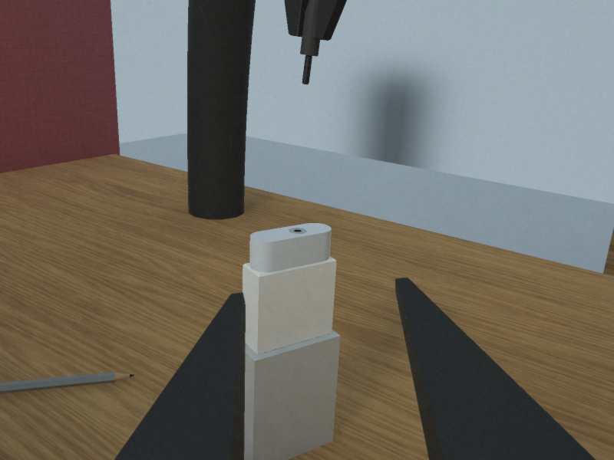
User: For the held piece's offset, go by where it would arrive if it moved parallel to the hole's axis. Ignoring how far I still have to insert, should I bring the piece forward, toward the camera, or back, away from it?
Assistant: I should bring it back.
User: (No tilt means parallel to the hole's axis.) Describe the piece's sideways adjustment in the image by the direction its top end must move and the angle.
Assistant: Left, 4.8°
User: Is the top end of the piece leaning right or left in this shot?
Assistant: Right.
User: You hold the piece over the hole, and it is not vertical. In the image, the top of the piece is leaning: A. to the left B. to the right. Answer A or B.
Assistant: B
